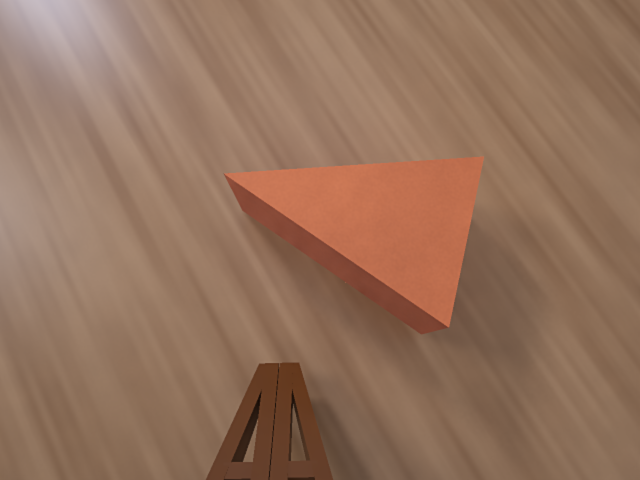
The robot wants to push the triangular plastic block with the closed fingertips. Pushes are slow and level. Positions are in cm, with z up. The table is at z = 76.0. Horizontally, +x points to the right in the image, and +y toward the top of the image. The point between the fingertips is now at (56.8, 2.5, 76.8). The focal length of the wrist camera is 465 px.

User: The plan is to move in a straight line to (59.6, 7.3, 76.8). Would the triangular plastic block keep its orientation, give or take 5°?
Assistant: No.

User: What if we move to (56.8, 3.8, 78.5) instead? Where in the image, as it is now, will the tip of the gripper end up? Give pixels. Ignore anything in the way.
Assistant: (274, 311)

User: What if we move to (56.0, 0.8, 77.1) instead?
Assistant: (243, 441)
